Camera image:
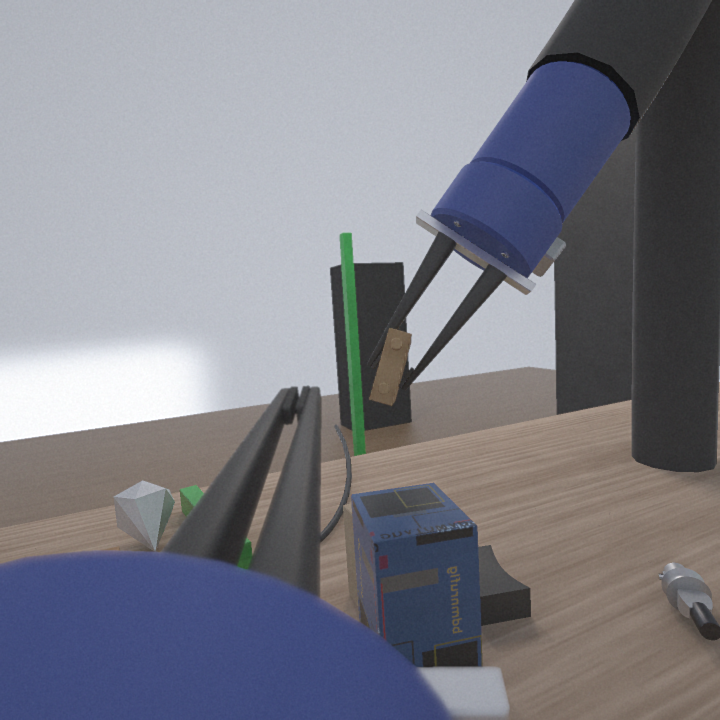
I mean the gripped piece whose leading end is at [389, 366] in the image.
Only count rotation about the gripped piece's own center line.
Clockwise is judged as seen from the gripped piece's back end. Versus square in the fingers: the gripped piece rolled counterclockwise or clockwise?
clockwise
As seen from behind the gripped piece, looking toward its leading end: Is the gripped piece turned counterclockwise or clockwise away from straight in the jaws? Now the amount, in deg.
19° clockwise
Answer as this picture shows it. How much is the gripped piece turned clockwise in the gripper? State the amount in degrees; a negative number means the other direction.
-19
